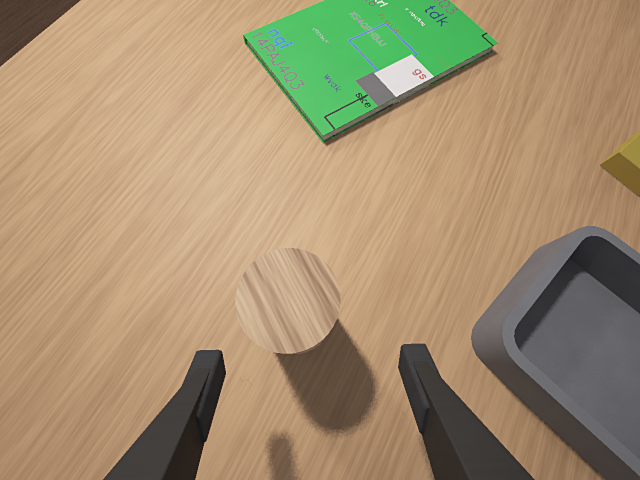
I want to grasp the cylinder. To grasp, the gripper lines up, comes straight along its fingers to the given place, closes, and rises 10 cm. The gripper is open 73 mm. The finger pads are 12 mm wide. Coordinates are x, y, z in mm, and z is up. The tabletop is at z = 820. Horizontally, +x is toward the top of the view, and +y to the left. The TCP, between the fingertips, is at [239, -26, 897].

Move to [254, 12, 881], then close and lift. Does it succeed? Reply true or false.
false

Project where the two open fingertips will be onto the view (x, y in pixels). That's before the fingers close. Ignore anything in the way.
[156, 325] and [308, 321]

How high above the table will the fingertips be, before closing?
61 mm
